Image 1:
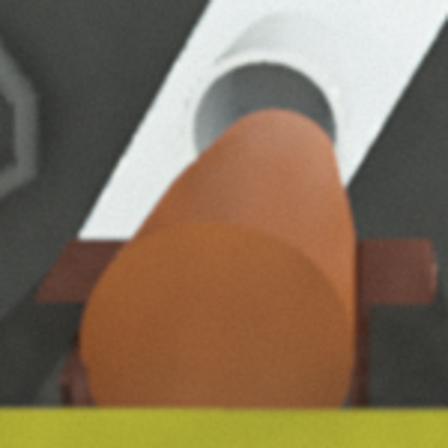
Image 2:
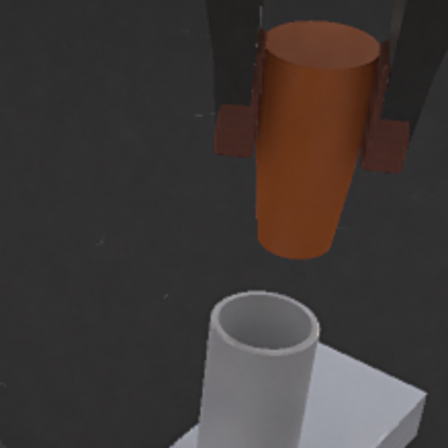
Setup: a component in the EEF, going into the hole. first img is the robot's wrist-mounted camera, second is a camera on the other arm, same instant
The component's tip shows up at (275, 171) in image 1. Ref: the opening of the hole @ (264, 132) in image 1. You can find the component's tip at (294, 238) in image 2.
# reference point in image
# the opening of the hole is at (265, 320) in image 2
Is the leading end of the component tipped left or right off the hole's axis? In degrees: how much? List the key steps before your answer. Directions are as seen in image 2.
Leading end at (294, 238)
30 mm back along its center line: (313, 104)
If it were straight, that would be at (315, 101)
The difference has a component of 1.8 px left
At about 5.42 px/mm, that's 1.8 / 5.42 = 0.3 mm
Its tail end leans asin(0.3 / 30) = 1° that way, so its leading end points right
Answer: right, 1 degree
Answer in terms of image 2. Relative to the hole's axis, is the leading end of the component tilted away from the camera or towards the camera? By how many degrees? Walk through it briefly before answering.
Leading end at (294, 238)
30 mm back along its center line: (313, 104)
If it were straight, that would be at (315, 101)
The difference has a component of 3.3 px towards the camera
At about 2.15 px/mm, that's 3.3 / 2.15 = 1.5 mm
Its tail end leans asin(1.5 / 30) = 3° that way, so its leading end points away from the camera
Answer: away, 3 degrees
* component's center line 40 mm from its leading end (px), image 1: (221, 338)
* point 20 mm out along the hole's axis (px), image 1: (247, 172)
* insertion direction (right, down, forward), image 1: [0.01, -0.13, 0.99]
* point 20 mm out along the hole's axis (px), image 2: (276, 241)
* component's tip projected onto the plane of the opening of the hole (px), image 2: (281, 321)
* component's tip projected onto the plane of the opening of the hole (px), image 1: (289, 129)
